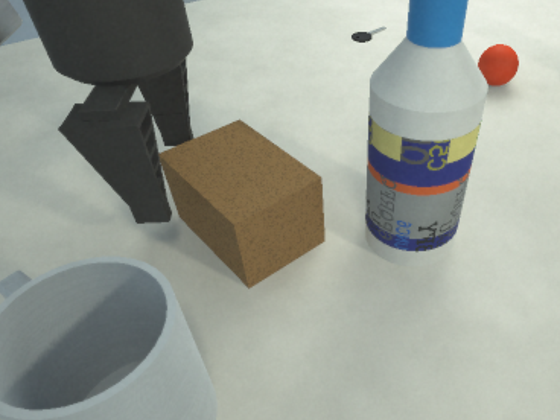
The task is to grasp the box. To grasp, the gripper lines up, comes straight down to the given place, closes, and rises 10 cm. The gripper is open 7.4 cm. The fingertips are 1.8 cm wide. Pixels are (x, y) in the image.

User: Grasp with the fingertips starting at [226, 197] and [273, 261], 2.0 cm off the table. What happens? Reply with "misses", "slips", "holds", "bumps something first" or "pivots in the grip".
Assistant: bumps something first
